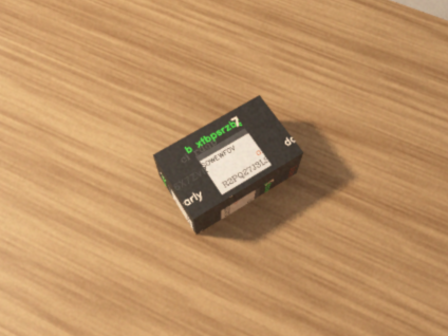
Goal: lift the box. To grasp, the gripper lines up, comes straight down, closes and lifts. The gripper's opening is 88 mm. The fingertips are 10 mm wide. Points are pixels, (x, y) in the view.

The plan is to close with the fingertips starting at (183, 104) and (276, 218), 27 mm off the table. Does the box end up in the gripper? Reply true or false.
true
